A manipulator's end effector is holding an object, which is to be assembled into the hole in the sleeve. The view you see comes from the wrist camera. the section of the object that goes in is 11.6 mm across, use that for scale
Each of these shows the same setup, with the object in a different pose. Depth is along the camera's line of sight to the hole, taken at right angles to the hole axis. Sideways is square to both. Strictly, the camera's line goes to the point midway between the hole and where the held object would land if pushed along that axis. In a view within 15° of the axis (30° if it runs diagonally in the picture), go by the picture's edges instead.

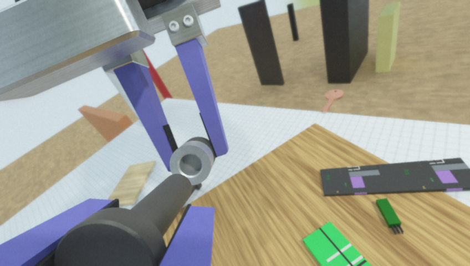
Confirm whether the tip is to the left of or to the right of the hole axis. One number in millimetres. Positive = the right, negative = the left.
1.6

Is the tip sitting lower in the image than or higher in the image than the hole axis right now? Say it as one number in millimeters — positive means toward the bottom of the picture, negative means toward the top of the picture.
0.0

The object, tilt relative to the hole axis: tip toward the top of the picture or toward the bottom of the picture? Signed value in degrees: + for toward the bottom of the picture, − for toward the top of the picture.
3

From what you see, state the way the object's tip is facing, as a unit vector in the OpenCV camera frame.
[0.06, -0.11, 0.99]

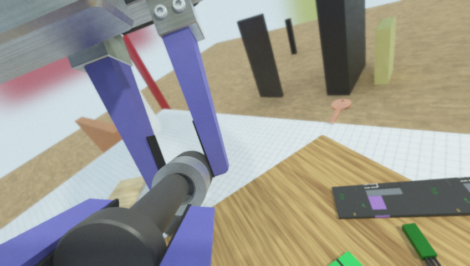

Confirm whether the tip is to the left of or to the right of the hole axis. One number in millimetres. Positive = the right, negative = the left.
-1.7

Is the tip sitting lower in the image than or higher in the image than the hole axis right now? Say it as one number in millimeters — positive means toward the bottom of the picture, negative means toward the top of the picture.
-0.8

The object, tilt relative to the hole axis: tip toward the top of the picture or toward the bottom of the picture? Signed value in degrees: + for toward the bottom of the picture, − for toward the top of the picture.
0

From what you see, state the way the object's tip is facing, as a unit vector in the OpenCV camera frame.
[0.02, -0.11, 0.99]

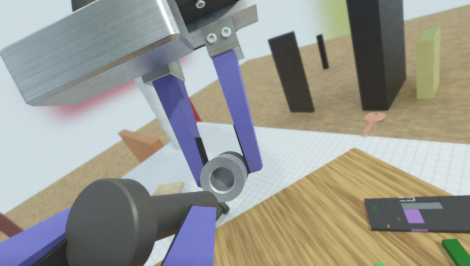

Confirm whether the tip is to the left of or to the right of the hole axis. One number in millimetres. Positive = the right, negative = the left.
-1.9

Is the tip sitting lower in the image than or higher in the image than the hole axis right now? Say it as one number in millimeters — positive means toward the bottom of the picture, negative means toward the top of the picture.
4.9

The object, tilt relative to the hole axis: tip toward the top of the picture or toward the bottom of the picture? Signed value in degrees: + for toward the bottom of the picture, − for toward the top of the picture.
14

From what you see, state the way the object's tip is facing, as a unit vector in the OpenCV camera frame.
[0.37, 0.20, 0.91]

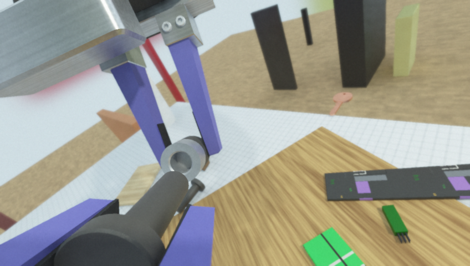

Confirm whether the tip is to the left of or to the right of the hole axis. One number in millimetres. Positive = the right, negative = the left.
7.5

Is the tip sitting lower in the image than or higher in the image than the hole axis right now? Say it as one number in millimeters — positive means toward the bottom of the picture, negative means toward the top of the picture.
0.3

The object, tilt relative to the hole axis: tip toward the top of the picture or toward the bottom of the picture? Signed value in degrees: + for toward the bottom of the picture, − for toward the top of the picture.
-2

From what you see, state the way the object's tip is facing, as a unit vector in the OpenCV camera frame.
[0.03, -0.17, 0.98]

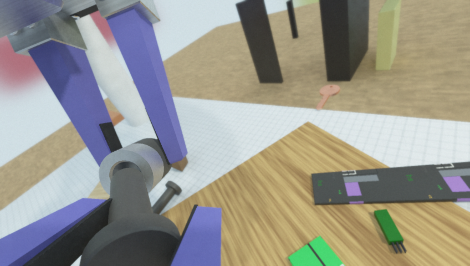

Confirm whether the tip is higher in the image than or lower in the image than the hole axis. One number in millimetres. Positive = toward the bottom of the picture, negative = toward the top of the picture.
2.0

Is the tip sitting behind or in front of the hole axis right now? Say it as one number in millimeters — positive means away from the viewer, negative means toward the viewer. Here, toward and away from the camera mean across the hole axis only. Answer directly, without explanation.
-1.4

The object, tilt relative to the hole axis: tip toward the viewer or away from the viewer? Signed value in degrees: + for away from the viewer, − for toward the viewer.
22

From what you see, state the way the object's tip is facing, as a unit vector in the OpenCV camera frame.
[-0.47, -0.24, 0.85]

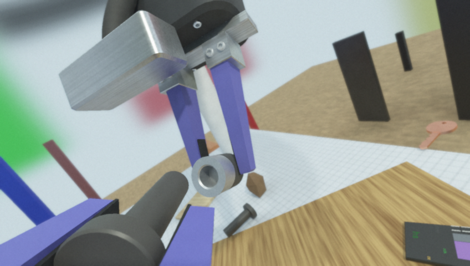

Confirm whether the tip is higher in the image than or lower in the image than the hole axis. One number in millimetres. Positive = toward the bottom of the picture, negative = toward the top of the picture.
-1.2

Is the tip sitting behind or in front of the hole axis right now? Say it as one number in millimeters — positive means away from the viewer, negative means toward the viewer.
-5.7

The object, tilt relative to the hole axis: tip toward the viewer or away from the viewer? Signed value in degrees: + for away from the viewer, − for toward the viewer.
19

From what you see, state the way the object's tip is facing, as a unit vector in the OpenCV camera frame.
[0.03, -0.17, 0.98]

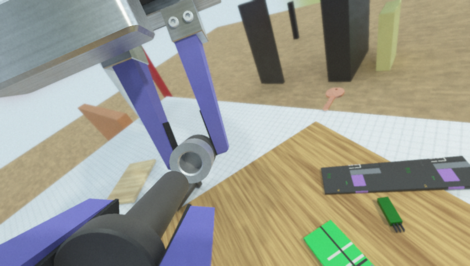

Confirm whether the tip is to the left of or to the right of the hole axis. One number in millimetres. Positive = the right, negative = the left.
0.0

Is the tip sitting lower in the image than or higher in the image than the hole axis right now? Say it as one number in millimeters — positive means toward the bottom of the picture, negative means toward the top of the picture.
0.0

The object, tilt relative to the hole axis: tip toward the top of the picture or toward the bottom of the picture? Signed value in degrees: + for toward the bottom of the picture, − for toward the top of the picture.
0

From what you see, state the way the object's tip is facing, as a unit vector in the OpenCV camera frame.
[0.03, -0.17, 0.98]
